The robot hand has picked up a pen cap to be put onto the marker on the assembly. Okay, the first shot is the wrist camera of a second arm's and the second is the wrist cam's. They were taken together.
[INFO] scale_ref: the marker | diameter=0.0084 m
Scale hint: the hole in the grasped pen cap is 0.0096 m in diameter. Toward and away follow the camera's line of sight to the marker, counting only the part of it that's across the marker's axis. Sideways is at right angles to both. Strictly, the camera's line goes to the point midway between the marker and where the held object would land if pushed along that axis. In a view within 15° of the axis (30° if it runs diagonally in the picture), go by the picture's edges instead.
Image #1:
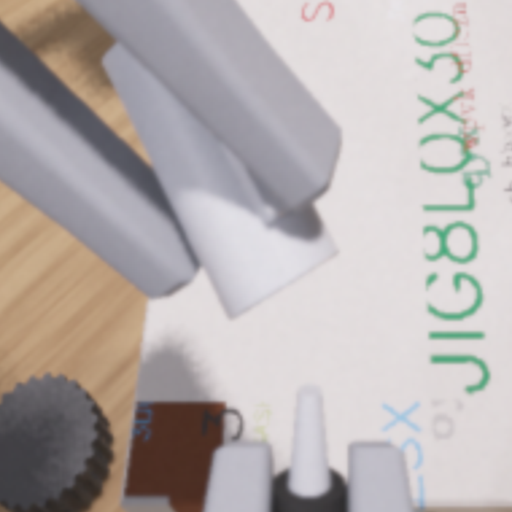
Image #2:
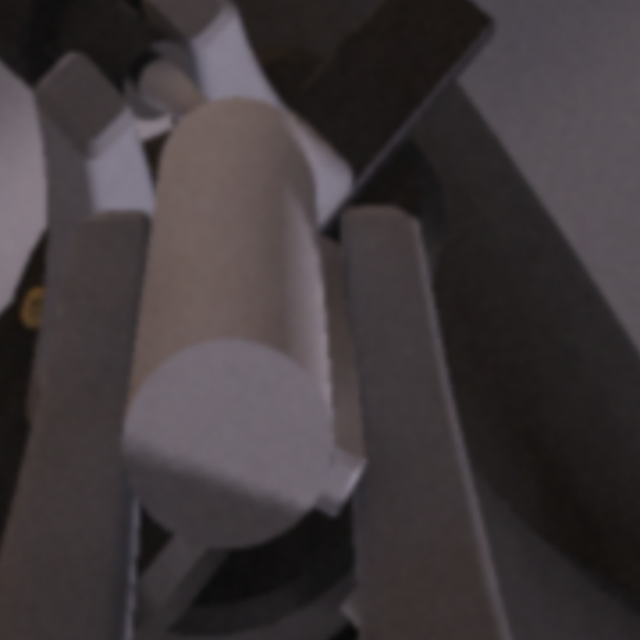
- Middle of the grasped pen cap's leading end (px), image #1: (286, 287)
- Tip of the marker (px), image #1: (309, 389)
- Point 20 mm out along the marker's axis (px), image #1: (309, 189)
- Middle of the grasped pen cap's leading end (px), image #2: (237, 171)
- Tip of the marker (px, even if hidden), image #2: (208, 119)
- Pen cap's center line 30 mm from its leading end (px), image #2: (228, 439)
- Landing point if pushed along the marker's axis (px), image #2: (179, 125)
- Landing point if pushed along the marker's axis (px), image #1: (285, 380)
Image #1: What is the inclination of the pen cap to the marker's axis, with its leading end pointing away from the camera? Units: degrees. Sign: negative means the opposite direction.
-20
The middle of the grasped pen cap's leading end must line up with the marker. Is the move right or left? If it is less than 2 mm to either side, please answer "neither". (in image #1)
Right
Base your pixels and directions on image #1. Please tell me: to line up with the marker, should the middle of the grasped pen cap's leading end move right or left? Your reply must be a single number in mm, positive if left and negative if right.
-2.4
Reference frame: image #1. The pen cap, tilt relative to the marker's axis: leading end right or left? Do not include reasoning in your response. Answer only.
Right
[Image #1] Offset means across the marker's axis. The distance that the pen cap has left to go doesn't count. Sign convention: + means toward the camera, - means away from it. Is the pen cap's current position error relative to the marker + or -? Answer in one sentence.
The error is -.
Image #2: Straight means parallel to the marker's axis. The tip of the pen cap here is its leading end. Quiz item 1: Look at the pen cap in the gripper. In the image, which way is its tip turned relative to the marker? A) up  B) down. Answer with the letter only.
A
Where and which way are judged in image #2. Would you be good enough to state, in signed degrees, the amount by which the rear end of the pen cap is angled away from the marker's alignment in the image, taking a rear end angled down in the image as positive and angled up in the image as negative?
+24°
